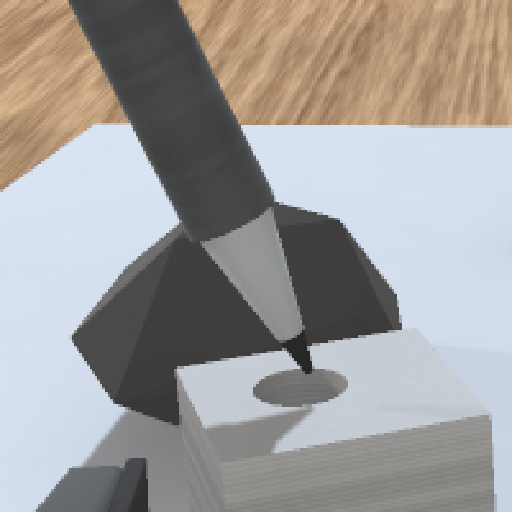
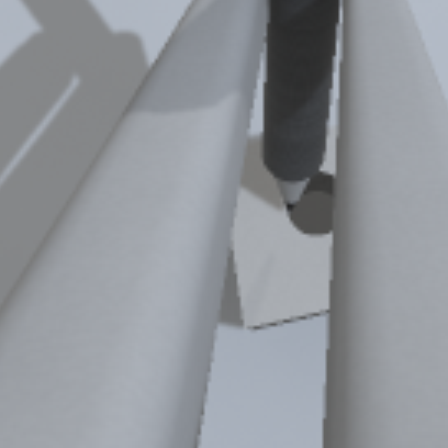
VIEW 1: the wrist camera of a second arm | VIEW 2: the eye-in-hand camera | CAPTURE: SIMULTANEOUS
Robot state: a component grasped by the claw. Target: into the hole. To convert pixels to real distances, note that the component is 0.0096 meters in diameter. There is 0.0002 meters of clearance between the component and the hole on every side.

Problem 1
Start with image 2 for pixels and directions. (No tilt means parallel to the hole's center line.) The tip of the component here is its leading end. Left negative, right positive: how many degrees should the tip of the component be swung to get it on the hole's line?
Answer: 2°
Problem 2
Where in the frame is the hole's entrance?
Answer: [316, 203]
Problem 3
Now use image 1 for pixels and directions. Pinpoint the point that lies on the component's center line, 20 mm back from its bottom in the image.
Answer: [225, 203]
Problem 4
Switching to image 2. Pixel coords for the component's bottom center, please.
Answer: [289, 208]
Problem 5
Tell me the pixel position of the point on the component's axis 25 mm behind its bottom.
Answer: [295, 130]
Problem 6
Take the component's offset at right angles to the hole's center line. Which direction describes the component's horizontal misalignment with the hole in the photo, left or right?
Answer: Left
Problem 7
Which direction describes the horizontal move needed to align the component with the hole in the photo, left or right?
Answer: Right
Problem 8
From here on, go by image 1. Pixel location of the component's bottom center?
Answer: [309, 371]
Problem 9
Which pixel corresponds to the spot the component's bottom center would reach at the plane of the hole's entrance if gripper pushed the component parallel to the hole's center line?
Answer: [312, 402]
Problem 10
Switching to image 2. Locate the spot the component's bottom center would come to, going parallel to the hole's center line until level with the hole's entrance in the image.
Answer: [290, 210]
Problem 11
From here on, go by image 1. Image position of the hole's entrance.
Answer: [300, 386]
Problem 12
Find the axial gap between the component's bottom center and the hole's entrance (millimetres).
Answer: 3.5 mm
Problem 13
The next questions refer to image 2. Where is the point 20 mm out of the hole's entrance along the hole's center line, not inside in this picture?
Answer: [316, 190]
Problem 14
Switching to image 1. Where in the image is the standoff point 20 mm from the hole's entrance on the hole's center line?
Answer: [285, 207]
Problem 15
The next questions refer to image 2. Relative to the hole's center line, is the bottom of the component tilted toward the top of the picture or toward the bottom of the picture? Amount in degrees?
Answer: down, 21°
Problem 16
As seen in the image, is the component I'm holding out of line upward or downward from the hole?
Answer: downward
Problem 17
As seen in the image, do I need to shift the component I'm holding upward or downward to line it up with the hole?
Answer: upward
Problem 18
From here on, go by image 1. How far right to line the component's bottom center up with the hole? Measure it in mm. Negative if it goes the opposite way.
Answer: -1.1
